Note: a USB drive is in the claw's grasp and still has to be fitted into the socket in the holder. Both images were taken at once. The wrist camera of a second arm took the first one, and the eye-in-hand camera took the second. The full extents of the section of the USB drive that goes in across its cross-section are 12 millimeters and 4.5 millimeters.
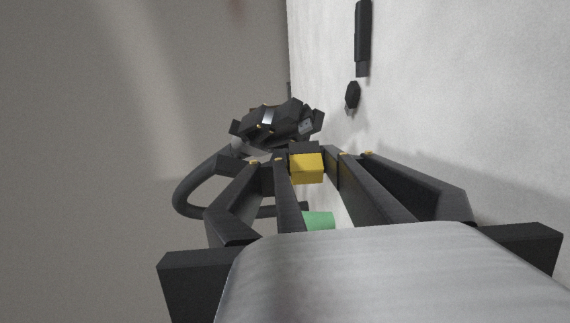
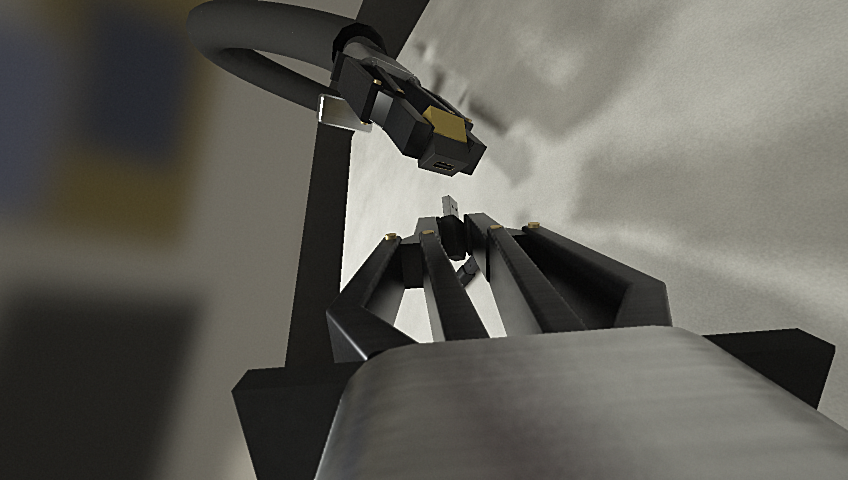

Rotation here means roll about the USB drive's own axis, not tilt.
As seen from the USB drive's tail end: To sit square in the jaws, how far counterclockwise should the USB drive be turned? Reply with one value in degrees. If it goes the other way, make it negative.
-26

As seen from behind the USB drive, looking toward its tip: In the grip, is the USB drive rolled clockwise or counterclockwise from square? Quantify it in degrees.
Counterclockwise, 26°
